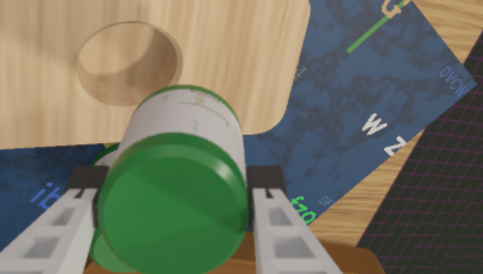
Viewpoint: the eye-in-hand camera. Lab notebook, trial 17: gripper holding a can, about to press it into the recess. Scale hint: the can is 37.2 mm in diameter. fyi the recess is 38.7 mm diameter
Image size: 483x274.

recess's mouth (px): [128, 69]
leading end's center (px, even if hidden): [185, 135]
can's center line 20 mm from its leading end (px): [179, 169]
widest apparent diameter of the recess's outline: 102 px
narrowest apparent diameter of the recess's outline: 82 px
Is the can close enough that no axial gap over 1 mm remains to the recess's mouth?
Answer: no
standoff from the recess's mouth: 38.5 mm
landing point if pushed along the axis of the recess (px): [167, 68]
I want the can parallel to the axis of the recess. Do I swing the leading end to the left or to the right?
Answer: left
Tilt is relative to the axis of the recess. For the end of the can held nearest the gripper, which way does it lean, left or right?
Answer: left
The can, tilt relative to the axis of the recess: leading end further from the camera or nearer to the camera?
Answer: further
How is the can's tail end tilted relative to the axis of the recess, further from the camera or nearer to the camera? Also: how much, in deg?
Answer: 17.1° nearer
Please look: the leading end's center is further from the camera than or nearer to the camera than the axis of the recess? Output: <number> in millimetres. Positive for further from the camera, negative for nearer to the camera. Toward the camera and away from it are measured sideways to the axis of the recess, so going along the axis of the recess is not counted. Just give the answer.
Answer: +3.9
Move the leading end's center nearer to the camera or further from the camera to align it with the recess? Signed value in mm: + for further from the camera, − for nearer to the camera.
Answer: -3.9
